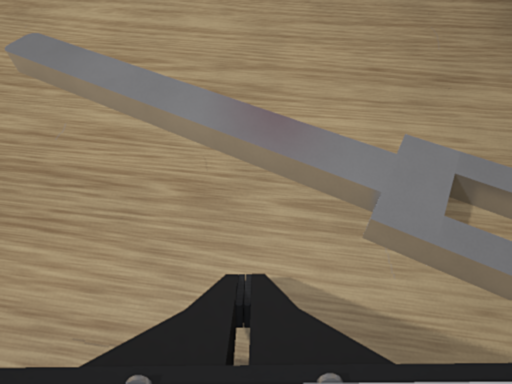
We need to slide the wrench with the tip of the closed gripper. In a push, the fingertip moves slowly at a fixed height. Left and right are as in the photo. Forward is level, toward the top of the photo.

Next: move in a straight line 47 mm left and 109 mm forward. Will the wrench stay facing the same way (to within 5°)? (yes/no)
no

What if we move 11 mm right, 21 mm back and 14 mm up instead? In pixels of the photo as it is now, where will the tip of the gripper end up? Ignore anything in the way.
(280, 336)

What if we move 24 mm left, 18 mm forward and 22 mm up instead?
(170, 205)
